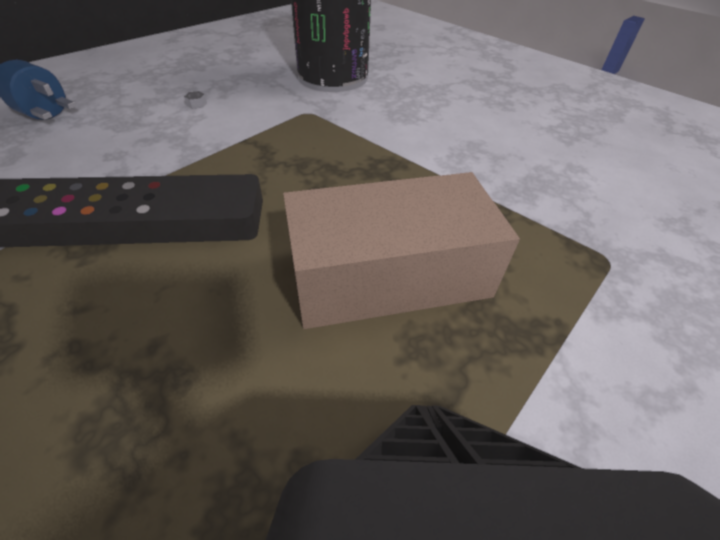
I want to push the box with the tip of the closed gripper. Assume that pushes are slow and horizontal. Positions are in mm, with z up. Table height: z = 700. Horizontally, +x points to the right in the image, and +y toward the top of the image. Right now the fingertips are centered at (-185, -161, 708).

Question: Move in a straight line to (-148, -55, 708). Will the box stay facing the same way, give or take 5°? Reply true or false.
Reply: false

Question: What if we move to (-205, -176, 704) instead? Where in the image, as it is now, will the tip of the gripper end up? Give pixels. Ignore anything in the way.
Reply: (380, 453)

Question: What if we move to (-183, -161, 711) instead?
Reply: (433, 412)

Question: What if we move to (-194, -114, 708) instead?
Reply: (397, 321)

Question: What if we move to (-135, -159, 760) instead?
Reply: (598, 348)

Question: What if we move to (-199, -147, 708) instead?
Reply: (392, 383)
